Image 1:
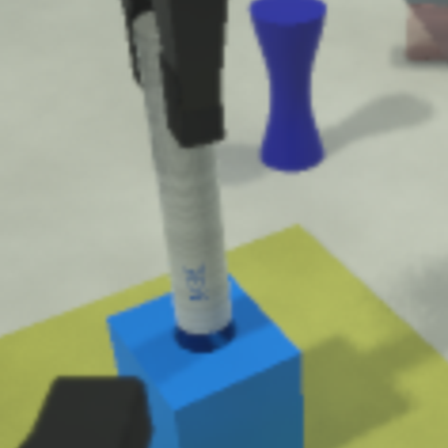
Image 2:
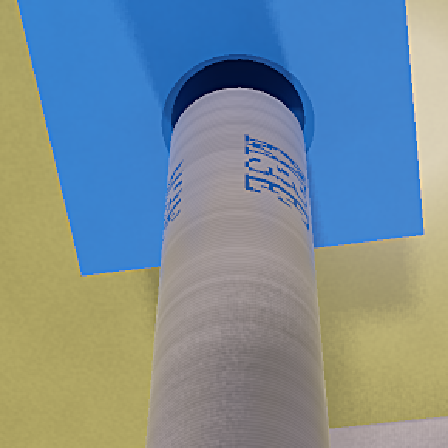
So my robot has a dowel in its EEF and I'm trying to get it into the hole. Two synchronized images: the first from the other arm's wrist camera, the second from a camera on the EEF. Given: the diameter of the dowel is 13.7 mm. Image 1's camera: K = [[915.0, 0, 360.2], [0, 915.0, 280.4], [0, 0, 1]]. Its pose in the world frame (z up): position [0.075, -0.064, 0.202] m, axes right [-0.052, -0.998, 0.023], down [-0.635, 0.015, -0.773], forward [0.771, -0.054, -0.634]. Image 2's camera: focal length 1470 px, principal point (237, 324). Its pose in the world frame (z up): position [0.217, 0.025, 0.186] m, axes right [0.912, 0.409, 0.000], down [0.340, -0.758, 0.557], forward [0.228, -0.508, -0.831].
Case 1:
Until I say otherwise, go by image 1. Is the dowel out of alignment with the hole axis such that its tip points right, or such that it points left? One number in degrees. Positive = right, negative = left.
0.2
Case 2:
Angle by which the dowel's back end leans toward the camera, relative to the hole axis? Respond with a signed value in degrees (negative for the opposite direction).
0.0
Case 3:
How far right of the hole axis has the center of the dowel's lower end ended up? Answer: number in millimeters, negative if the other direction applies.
0
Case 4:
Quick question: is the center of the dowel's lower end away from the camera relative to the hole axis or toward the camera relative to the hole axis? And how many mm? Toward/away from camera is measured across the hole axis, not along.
0 mm
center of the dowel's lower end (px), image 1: (203, 315)
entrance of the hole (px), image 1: (205, 331)
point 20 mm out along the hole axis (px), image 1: (198, 268)
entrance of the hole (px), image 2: (238, 125)
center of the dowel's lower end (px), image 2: (237, 149)
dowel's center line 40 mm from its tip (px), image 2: (237, 380)
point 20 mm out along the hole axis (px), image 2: (238, 220)
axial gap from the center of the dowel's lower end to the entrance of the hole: 5 mm
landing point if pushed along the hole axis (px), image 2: (237, 126)
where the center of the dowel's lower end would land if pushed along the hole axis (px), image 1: (205, 331)
